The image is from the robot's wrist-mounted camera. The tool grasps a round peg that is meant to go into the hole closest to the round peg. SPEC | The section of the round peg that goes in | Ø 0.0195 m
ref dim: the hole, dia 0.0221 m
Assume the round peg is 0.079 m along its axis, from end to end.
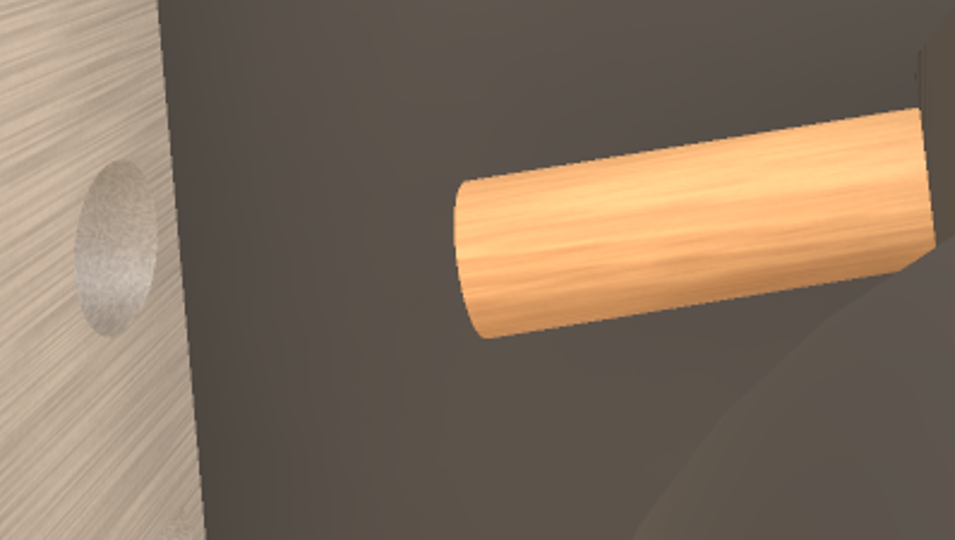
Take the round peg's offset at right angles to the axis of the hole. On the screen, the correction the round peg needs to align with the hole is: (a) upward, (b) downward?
(a) upward
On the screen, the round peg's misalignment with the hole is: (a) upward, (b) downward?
(b) downward
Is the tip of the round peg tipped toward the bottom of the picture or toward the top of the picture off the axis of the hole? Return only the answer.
Down
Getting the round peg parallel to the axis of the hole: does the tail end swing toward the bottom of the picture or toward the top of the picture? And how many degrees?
Down, 9°
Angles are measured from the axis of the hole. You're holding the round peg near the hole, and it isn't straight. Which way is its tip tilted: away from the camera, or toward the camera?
away
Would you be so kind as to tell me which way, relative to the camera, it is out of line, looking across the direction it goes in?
Toward the camera
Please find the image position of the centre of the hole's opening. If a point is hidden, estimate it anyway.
(118, 247)
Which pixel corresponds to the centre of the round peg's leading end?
(477, 259)
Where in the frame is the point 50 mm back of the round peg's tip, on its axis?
(876, 194)
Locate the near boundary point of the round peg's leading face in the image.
(456, 260)
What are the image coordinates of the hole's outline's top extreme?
(124, 159)
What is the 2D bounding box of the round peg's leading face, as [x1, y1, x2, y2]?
[454, 181, 498, 338]
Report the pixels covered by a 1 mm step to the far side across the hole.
3.7
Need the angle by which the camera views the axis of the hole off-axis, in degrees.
66°
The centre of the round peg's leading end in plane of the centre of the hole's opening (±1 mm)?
No
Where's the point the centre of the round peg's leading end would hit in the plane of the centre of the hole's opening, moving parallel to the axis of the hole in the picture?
(105, 261)
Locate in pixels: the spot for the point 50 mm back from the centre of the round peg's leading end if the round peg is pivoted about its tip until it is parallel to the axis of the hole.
(880, 256)
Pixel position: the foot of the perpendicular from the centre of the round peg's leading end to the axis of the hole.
(482, 245)
